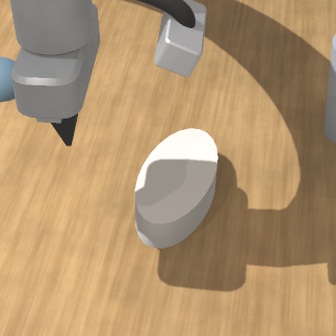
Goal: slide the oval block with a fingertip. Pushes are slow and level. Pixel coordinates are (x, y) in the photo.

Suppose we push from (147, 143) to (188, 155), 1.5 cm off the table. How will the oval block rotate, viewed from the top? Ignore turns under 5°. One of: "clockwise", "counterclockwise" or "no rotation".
clockwise
